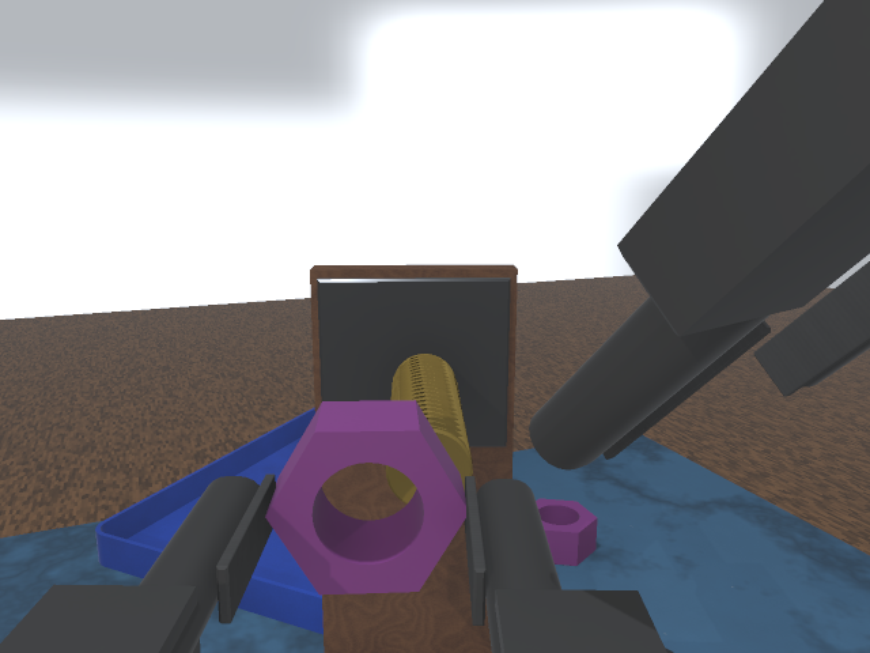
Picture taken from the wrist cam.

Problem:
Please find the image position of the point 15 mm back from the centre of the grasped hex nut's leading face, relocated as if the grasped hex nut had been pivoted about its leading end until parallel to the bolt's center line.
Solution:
[366, 503]
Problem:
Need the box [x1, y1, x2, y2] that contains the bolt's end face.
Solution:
[388, 432, 469, 508]
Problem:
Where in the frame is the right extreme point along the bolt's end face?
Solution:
[470, 472]
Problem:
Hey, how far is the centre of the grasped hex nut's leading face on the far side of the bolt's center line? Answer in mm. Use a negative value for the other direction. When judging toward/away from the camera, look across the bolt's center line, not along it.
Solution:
-4
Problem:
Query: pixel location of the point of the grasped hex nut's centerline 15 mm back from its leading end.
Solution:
[368, 503]
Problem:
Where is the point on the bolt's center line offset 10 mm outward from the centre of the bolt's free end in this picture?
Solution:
[430, 487]
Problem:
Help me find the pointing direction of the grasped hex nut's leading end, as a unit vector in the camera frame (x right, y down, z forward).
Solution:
[-0.07, -0.22, 0.97]
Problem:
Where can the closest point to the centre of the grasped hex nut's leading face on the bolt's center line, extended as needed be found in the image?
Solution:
[430, 492]
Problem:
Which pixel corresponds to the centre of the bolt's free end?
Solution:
[429, 470]
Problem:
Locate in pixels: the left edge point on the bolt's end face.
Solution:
[388, 469]
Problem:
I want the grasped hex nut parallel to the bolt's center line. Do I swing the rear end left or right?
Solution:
Left
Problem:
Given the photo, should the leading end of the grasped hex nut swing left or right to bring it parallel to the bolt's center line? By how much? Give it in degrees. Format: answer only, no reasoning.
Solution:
2 deg right
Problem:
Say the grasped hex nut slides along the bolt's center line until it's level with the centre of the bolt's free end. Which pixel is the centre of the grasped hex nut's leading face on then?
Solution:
[372, 454]
